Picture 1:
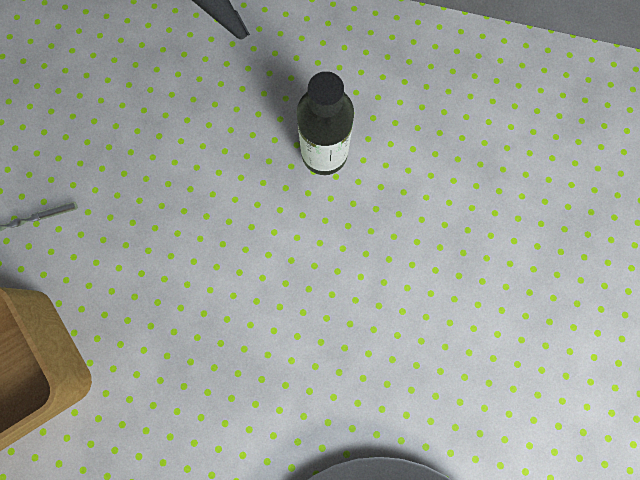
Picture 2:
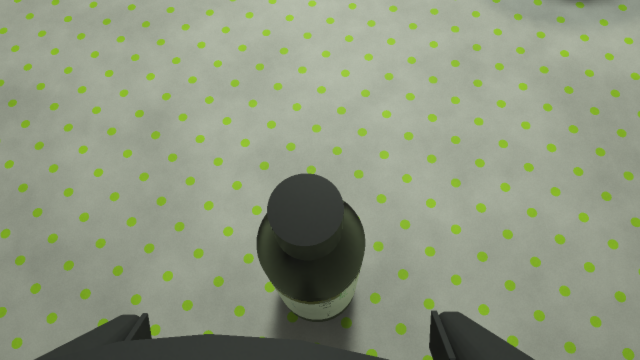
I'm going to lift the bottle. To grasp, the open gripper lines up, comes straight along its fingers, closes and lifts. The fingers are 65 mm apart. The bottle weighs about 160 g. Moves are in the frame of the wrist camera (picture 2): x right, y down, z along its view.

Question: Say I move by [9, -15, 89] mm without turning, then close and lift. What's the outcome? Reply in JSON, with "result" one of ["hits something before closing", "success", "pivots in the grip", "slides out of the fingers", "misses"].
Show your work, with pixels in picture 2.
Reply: Open fingertips: [249, 227] and [402, 225]
Their height above the table: 116 mm
Way in: clear.
The fingers overlap it by 30 mm from their tips.
Width at the pads: 38 mm
Once gripped, the pads press on it about 30° from head-on.
Weight: about 160 g
Center of mass: [314, 261]
The pads can hold that.
Answer: {"result": "success"}

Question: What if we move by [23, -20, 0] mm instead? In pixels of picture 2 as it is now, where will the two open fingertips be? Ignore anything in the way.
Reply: [250, 245] and [529, 241]

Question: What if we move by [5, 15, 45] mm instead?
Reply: [214, 330] and [411, 329]

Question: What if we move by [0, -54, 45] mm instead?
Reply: [200, 123] and [397, 120]

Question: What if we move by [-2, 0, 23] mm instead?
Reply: [172, 304] and [401, 302]

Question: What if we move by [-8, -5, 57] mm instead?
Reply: [185, 264] and [367, 262]

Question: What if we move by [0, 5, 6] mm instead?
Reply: [159, 345] and [424, 343]

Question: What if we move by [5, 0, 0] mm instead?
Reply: [172, 329] and [450, 326]
